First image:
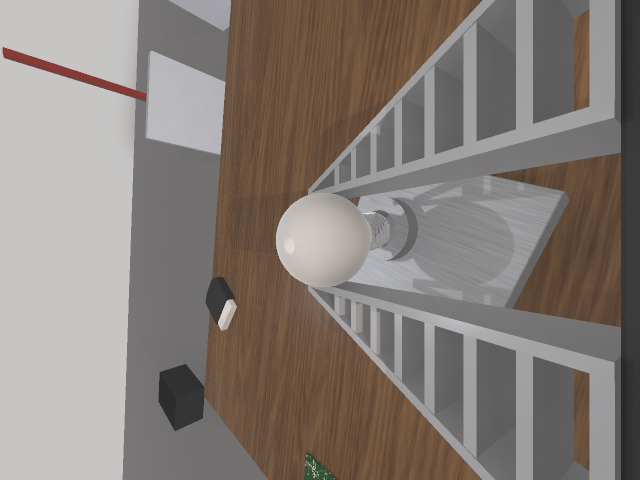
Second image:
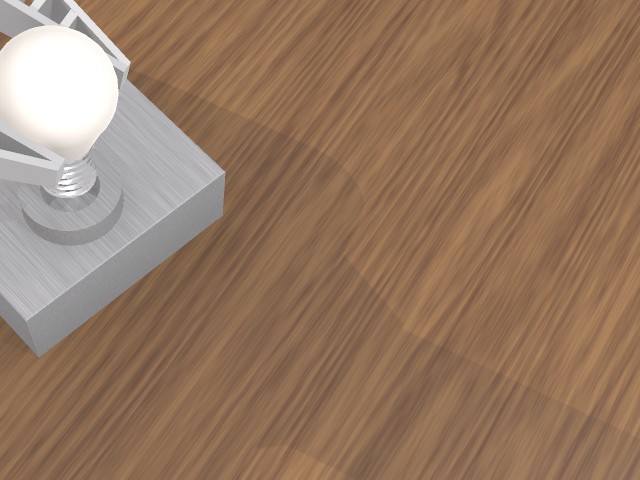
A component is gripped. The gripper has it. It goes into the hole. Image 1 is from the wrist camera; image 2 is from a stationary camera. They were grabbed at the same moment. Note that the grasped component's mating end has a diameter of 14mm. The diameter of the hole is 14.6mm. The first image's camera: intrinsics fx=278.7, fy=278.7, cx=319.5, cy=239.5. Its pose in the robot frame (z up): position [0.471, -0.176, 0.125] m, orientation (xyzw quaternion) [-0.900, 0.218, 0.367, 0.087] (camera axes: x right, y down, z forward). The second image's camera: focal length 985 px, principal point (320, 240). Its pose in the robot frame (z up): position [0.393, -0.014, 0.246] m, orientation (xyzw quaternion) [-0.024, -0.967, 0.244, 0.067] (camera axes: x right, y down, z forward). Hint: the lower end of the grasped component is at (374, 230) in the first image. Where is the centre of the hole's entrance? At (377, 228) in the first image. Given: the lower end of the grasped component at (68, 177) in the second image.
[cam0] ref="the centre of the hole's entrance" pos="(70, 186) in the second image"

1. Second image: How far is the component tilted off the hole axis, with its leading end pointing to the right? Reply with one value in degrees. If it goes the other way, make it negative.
-1

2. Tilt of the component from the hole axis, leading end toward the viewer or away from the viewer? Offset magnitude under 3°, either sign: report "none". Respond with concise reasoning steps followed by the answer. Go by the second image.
Leading end at (68, 177)
30 mm back along its center line: (55, 91)
If it were straight, that would be at (54, 105)
The difference has a component of 14.1 px away from the viewer
At about 3.68 px/mm, that's 14.1 / 3.68 = 3.8 mm
Its tail end leans asin(3.8 / 30) = 7° that way, so its leading end points toward the viewer
Final answer: Toward

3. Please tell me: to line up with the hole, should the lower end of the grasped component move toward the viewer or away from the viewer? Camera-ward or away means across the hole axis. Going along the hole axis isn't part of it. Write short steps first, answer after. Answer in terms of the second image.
The second image: leading end at (68, 177), hole at (70, 186)
The first image: leading end at (374, 230), hole at (377, 228)
Let g be the gap along the axis, d the offset away from the second image's camera, and s the offset to the right in the second image
s ≈ 0.1 mm
In the second image it looks 2.2 mm out along the axis: 0.53 g + 0.85 d = 2.2
In the first image it looks 1.1 mm out along the axis: 0.54 g - 0.57 d + 0.62 s = 1.1
Solving: g = 2.8 mm, d = 0.8 mm
Final answer: Toward
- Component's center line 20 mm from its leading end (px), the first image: (344, 236)
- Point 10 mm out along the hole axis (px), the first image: (362, 228)
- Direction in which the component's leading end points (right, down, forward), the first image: [0.65, -0.12, 0.75]
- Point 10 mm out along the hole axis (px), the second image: (65, 164)
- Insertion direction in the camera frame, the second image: [-0.12, 0.47, 0.87]
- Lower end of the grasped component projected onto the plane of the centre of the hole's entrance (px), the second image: (69, 183)
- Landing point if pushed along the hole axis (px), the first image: (378, 230)

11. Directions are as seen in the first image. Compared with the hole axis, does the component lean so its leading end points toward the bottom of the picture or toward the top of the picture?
Up

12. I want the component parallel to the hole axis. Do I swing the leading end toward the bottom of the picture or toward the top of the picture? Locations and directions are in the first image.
Down
